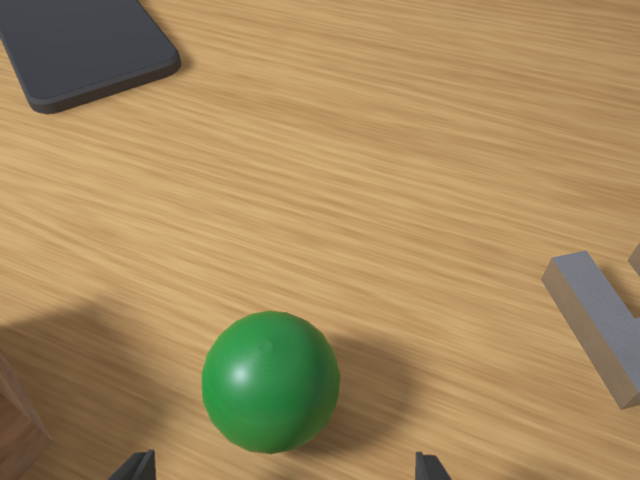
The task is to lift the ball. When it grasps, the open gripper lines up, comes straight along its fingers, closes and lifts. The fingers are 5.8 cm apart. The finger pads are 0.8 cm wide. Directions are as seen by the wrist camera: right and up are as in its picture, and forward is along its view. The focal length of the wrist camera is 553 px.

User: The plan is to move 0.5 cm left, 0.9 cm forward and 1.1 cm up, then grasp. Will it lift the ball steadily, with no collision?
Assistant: No
